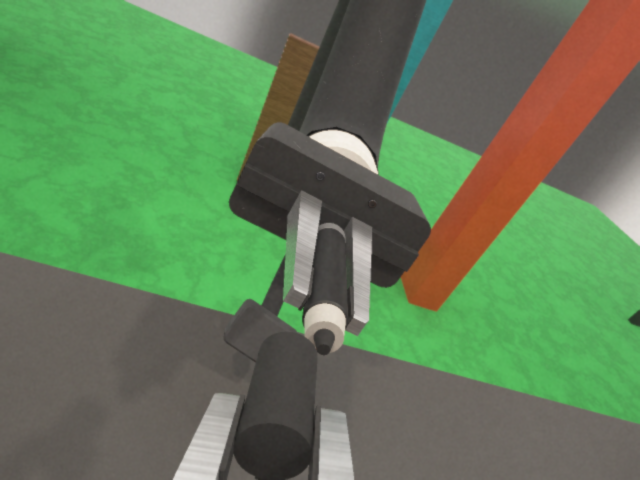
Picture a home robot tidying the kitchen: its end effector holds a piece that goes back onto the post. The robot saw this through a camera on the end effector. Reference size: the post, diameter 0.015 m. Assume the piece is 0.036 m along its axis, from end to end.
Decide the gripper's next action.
Shift the piece 11.1 mm to the right and 2.2 mm further from the camera. Then slide it straight on.
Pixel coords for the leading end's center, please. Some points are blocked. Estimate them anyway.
(288, 355)
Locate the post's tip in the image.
(323, 349)
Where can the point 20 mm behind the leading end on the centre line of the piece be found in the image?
(280, 403)
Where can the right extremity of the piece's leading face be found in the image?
(317, 358)
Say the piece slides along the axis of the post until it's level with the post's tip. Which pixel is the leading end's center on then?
(290, 340)
